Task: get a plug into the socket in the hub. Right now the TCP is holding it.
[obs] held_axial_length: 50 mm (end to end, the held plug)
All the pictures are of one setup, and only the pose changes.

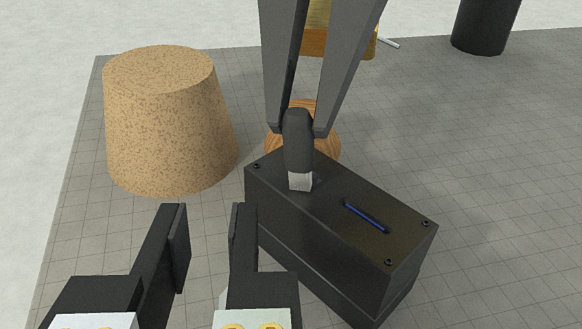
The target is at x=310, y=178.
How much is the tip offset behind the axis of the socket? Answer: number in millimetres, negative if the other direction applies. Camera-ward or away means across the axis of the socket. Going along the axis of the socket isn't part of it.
-8.9
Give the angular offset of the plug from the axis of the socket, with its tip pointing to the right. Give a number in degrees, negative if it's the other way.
6
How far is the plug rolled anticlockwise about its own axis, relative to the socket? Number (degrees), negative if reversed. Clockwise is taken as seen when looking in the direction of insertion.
32
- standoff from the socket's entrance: 0.8 mm

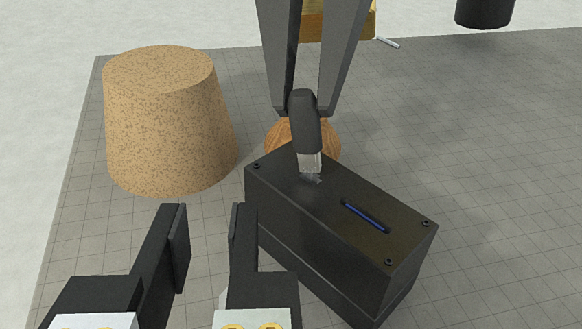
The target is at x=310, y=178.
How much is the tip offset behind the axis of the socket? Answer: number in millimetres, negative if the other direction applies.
1.8
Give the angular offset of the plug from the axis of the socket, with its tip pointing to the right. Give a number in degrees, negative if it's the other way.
10
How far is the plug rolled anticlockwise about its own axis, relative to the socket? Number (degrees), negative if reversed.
33
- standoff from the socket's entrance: 5.4 mm

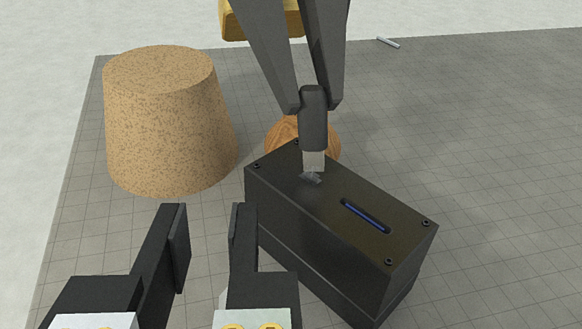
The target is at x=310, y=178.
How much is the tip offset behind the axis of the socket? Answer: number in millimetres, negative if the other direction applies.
2.3
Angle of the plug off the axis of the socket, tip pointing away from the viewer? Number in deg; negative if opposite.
-4
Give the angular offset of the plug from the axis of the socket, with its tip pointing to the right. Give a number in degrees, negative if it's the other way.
7
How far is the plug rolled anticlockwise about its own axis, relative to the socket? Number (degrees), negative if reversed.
38
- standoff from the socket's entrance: 5.7 mm

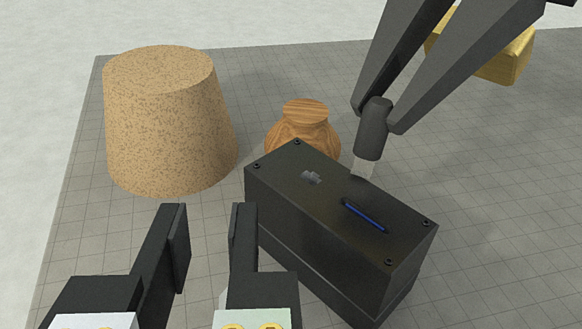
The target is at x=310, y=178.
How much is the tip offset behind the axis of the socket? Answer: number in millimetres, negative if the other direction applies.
9.5
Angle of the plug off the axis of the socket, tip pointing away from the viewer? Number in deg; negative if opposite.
2
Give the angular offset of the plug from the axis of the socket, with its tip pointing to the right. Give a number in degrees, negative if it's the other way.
-2
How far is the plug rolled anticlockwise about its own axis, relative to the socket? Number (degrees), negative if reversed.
24
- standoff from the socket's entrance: 2.2 mm

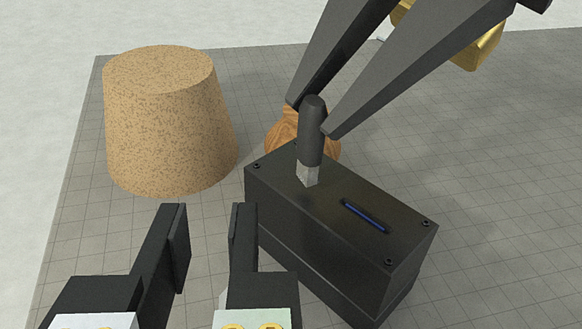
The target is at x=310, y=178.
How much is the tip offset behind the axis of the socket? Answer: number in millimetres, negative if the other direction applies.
-10.7
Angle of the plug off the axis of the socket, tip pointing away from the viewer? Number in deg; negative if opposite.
0
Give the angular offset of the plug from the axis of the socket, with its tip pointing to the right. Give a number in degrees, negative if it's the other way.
0
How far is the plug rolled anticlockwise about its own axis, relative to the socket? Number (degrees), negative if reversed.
-18
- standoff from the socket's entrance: 8.3 mm

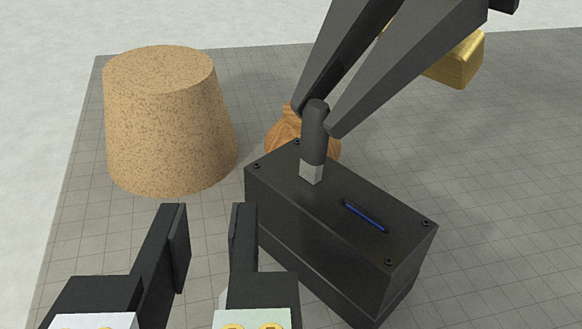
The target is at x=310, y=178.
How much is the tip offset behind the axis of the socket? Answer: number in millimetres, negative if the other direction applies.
0.0
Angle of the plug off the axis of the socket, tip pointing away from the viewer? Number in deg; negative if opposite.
0
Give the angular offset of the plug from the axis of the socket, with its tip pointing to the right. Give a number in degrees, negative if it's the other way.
0
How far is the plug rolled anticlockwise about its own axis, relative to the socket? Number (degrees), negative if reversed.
0
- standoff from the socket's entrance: 0.2 mm

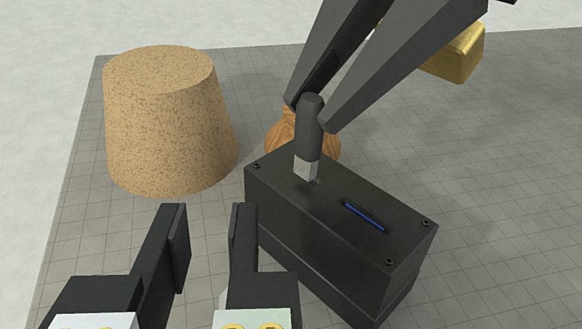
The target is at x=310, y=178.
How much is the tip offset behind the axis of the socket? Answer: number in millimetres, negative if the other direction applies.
-4.3
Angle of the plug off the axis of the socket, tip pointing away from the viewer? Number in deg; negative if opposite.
0
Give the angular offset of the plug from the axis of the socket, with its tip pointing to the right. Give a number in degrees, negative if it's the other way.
0
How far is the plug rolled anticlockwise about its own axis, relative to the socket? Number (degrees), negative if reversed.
1
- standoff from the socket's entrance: 6.0 mm

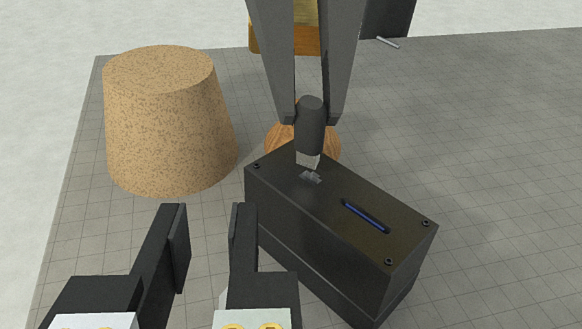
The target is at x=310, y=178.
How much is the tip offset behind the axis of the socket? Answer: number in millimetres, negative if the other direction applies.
3.0
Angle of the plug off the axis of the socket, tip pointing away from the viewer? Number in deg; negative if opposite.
16
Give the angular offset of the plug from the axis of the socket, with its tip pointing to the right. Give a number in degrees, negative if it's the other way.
1
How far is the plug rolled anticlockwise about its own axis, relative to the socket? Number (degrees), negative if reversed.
21
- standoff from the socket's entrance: 9.0 mm
